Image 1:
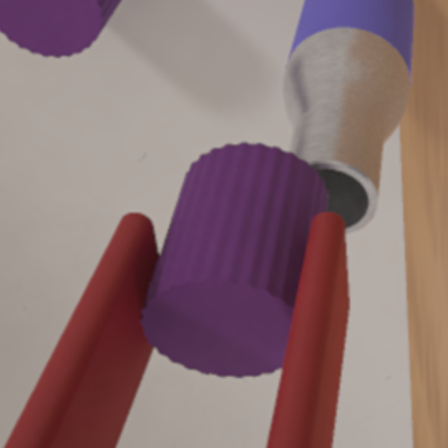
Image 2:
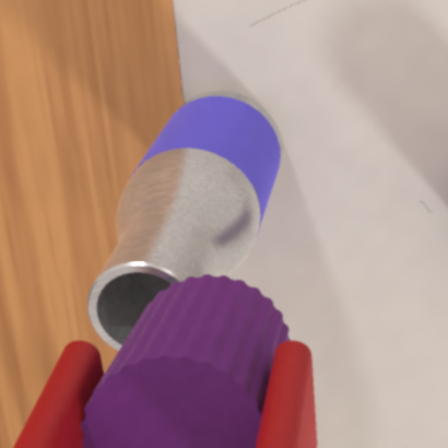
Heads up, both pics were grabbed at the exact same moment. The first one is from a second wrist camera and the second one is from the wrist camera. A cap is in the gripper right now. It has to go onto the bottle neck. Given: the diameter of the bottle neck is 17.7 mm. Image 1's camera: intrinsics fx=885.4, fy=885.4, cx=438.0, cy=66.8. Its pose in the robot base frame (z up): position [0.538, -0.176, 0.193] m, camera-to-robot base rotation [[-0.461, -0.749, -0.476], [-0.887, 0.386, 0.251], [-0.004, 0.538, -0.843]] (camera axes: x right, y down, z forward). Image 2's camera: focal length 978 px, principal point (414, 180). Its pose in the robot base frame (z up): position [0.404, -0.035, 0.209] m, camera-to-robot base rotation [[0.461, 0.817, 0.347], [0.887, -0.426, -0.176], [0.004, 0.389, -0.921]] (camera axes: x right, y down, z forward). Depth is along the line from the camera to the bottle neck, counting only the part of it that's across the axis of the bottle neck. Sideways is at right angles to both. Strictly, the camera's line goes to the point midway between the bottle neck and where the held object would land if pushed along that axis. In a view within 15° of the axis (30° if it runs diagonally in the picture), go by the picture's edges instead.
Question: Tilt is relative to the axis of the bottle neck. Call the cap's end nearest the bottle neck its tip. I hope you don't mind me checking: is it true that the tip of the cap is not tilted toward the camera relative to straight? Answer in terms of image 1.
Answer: No
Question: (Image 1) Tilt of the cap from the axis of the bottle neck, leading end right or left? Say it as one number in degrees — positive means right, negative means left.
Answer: -1
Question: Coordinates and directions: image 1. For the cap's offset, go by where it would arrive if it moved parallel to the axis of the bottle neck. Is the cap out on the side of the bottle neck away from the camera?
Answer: No
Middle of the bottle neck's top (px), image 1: (328, 200)
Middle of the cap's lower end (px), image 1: (256, 193)
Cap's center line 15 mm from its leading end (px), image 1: (240, 264)
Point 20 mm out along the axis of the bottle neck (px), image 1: (314, 285)
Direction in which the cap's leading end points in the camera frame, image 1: [0.01, -0.63, 0.78]
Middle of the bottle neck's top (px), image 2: (142, 312)
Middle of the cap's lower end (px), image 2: (214, 346)
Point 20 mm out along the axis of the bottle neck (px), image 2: (106, 386)
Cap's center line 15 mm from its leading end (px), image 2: (194, 393)
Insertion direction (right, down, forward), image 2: [0.00, -0.39, 0.92]
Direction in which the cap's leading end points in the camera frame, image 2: [-0.01, -0.28, 0.96]
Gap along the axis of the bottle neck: 0.0032 m
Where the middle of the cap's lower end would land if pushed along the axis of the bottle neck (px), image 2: (218, 335)
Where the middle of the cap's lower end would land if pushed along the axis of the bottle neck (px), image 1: (259, 181)
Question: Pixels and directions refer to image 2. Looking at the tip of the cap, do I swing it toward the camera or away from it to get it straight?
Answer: Toward
